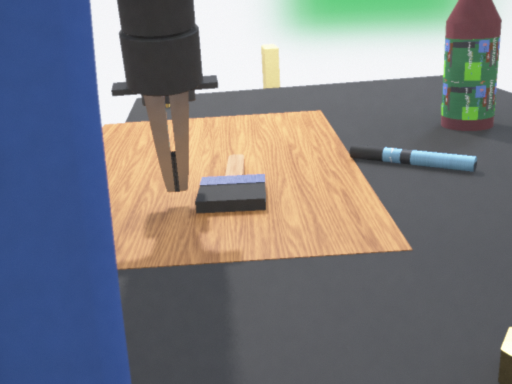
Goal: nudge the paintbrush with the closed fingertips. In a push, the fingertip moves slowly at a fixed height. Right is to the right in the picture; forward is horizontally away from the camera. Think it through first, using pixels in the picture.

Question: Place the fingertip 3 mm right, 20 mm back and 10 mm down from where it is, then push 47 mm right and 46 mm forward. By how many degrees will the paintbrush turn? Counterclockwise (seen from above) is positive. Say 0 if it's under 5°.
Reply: Center of mass: (233, 185)
Path: (179, 205) to (230, 186)
Looking along the push, its line passes 1 mm right of the center of mass.
The fingertip meets that side 45° from head-on, so it slides along it, and the force ends up right of the center of mass.
That turns it counterclockwise.
Answer: 11
